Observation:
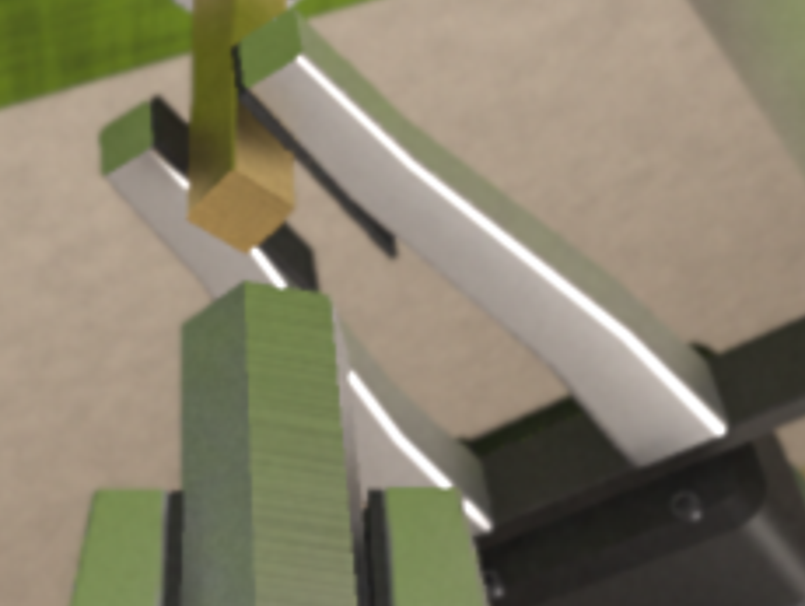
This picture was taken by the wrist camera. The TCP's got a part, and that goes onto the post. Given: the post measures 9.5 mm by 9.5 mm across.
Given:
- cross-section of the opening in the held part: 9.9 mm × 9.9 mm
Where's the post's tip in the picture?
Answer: (240, 213)
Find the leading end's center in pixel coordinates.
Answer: (265, 336)
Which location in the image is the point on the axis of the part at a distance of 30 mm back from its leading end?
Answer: (275, 565)
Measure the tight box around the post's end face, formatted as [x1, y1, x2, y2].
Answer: [183, 168, 298, 255]
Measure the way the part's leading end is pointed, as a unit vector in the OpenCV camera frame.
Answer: [0.00, -0.79, 0.62]
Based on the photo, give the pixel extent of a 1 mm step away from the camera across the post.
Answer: 6.5
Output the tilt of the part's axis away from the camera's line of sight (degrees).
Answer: 48°
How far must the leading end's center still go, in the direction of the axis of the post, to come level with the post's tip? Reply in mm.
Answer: 17.6 mm
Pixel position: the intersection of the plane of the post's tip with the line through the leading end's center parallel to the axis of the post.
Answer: (263, 229)
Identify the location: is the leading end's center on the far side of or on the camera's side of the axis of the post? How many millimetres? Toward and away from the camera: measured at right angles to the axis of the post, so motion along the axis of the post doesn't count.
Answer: far side, 2.6 mm
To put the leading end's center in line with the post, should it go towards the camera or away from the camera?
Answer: towards
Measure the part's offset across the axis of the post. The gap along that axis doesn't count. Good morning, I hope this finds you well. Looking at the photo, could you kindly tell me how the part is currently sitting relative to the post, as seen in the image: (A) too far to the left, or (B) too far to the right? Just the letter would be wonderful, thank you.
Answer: B
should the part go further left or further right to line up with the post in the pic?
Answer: further left
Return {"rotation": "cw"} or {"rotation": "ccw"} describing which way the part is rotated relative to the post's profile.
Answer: {"rotation": "ccw"}
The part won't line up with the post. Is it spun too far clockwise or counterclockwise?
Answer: It's spun 22° too far counterclockwise.
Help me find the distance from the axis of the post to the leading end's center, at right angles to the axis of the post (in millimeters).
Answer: 3.7 mm
